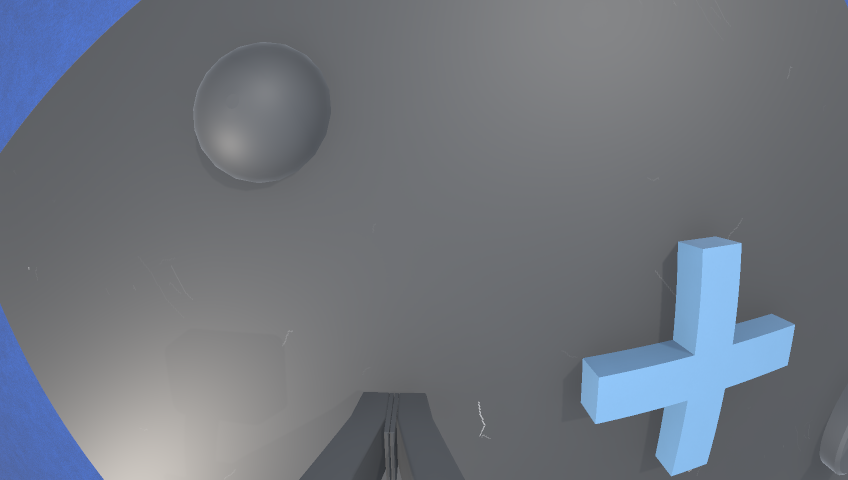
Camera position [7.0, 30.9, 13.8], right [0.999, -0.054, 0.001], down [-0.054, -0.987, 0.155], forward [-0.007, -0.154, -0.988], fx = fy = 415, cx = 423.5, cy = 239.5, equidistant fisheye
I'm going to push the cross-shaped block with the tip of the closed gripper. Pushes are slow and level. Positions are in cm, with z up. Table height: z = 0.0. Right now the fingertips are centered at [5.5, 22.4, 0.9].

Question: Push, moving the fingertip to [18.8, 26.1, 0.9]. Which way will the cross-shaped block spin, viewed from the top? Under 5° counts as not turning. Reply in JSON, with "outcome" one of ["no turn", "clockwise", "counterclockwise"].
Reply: {"outcome": "clockwise"}

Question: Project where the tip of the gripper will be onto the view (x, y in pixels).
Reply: [725, 293]
